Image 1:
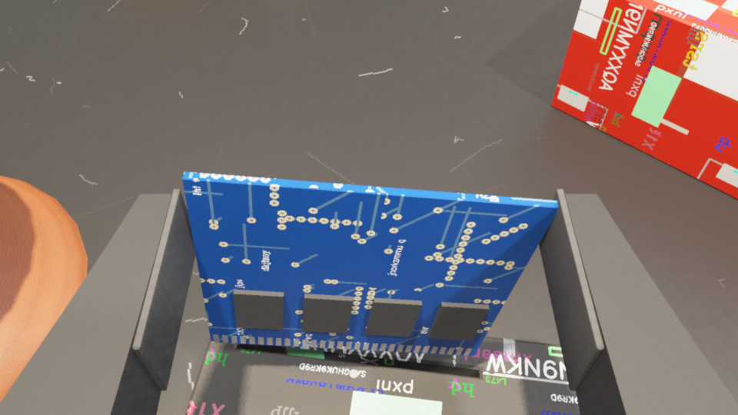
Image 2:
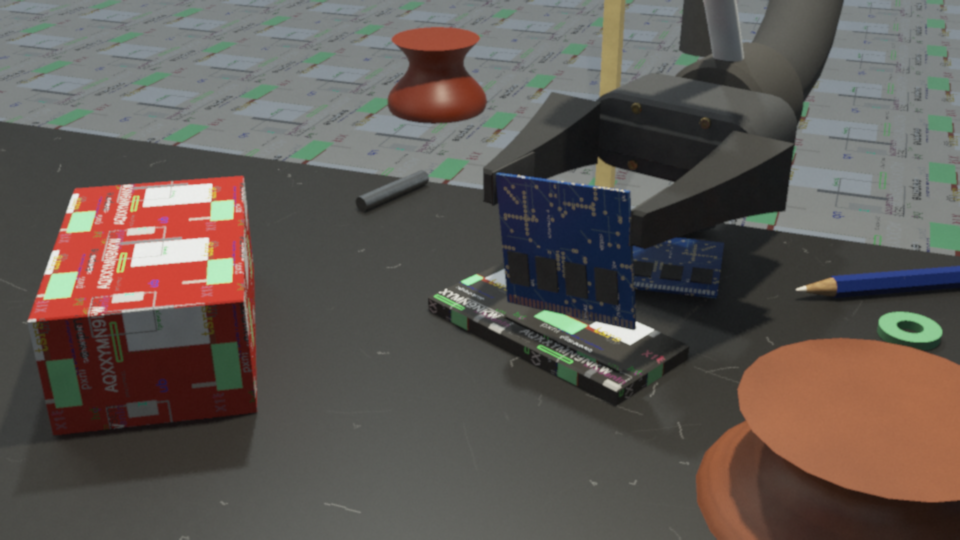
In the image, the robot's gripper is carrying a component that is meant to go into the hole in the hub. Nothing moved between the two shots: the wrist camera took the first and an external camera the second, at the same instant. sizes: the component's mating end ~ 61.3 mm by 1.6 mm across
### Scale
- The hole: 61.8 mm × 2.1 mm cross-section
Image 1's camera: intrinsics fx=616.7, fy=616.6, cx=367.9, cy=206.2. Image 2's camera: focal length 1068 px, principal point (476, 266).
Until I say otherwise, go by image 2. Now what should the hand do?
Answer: Tilt the component's upper end 6° right and 4° towards the camera, pivoting on its lower end. Twist it 8° clockwise, as seen from its upper end. Move the component 3.6 mm left and 1.3 mm towards the camera. Then slide it straight in.
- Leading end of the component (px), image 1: (345, 346)
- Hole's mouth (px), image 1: (356, 357)
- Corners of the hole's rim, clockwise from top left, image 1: (240, 339), (477, 368), (477, 376), (238, 347)
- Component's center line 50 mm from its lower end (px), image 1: (371, 216)
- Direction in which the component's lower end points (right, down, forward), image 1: [-0.12, 0.62, 0.78]
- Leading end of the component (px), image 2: (569, 315)
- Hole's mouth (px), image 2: (559, 342)
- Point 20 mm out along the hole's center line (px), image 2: (561, 299)
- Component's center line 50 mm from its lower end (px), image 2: (561, 199)
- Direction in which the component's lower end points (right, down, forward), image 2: [0.09, 0.92, 0.38]
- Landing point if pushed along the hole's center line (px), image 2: (568, 341)
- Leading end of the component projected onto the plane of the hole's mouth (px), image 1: (346, 368)
